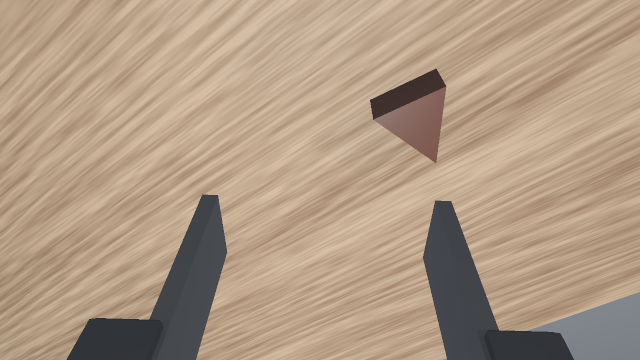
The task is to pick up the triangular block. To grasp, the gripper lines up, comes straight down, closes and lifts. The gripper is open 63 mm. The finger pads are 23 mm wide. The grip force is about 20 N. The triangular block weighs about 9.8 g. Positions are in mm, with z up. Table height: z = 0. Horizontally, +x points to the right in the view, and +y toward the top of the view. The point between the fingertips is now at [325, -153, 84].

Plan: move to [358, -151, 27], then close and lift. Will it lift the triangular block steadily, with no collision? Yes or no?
No

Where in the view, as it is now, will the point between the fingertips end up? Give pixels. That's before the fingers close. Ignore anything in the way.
[407, 132]

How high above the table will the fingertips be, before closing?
27 mm

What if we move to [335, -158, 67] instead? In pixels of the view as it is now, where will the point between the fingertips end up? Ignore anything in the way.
[356, 203]

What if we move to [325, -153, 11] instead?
[328, 118]
